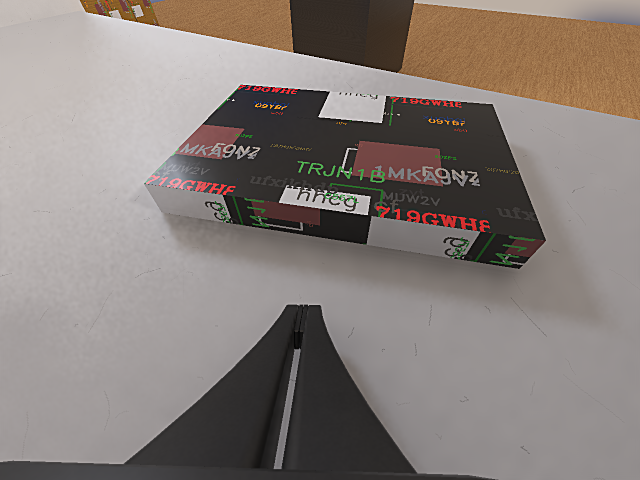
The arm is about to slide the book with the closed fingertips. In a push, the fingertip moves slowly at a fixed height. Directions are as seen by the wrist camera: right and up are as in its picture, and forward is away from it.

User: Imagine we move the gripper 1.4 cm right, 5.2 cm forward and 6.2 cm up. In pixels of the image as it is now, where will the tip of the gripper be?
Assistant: (331, 192)

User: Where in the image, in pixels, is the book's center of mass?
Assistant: (344, 152)

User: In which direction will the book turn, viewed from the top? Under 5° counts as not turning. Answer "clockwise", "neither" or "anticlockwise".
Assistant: neither

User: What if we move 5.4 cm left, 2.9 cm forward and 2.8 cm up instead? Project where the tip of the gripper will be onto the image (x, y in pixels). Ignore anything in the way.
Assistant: (208, 247)
